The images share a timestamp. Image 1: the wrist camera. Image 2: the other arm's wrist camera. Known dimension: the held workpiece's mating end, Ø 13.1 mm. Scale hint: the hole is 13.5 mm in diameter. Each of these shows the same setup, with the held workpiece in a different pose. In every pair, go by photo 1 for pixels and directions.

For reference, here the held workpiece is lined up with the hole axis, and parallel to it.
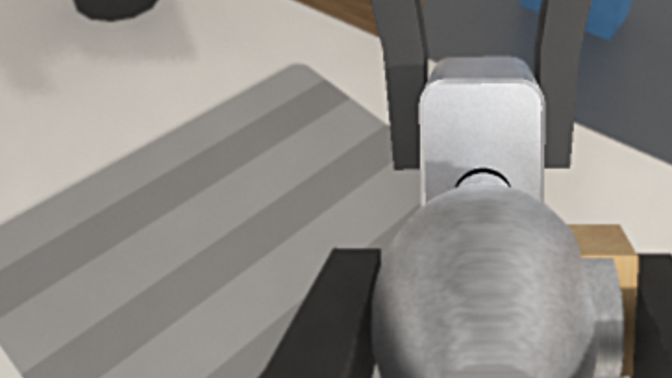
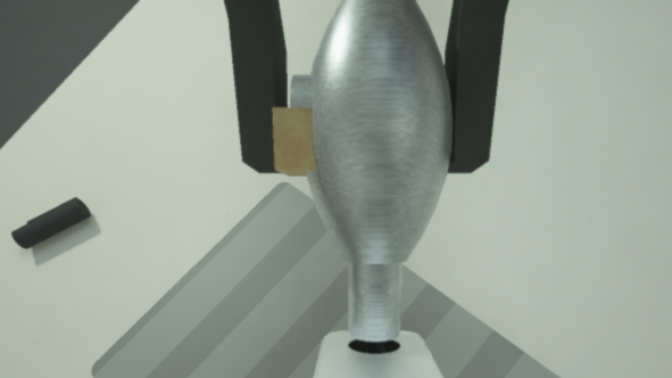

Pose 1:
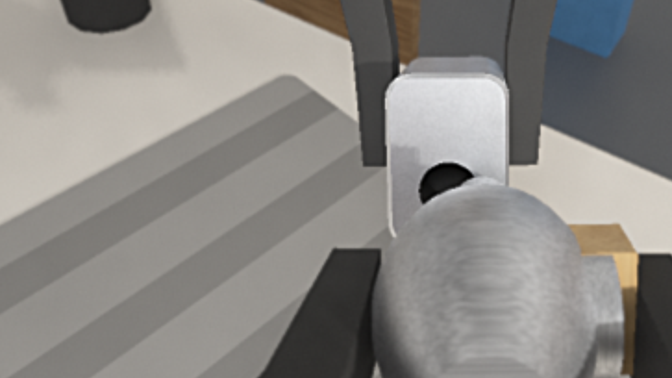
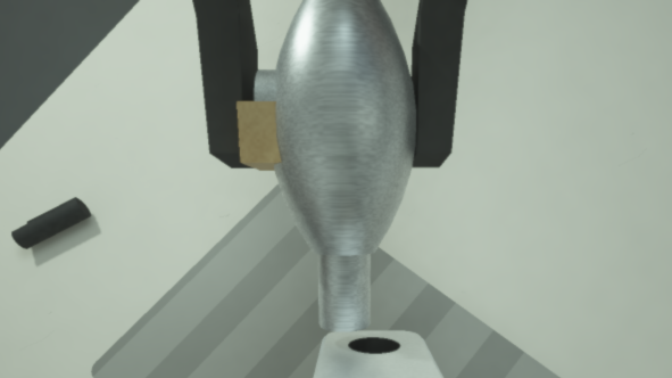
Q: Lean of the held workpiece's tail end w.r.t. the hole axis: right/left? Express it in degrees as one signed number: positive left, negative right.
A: 0
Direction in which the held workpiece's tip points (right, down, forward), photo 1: [-0.02, -0.16, 0.99]
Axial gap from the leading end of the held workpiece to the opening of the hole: 4.8 mm

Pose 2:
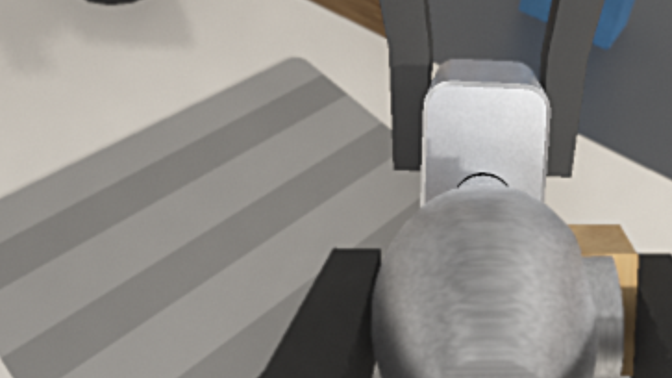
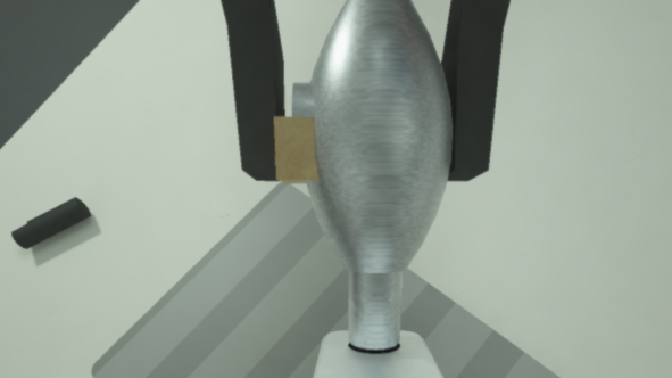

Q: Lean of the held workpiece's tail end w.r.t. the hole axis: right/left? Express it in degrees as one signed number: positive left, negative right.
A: 0
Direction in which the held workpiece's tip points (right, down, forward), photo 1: [-0.02, -0.16, 0.99]
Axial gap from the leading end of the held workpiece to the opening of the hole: 1.1 mm

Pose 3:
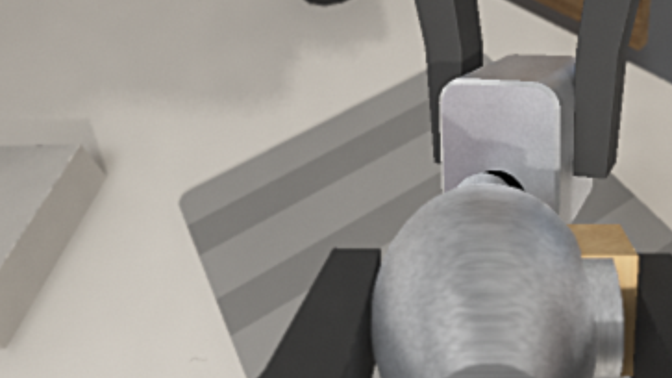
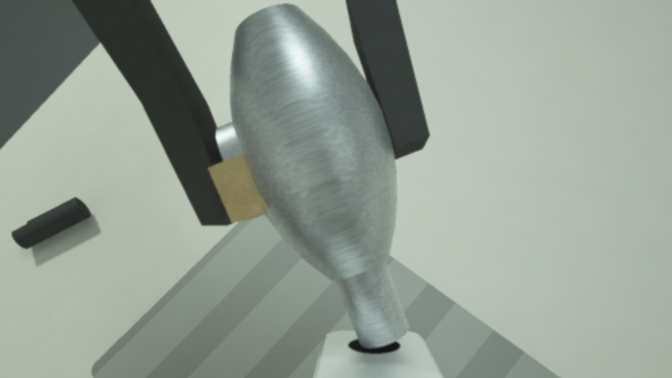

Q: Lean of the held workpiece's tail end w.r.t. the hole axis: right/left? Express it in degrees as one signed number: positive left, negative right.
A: -20
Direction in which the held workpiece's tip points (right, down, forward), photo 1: [-0.02, -0.18, 0.98]
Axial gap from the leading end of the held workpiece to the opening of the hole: 2.3 mm

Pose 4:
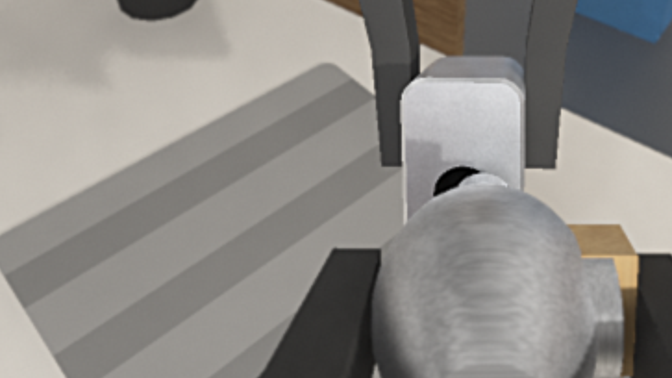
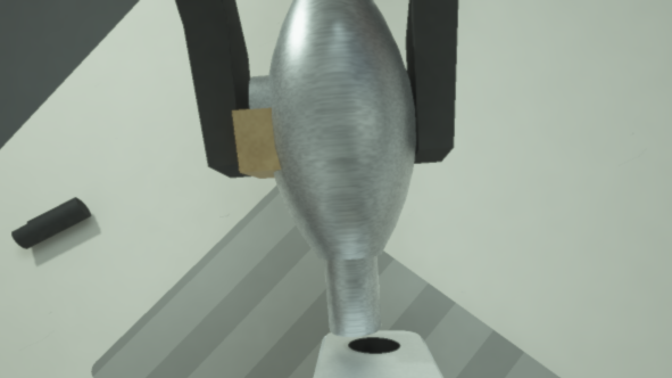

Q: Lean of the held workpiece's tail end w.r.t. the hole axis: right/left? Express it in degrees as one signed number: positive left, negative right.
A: -4
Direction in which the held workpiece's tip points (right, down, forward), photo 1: [-0.02, -0.18, 0.98]
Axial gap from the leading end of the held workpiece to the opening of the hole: 4.2 mm
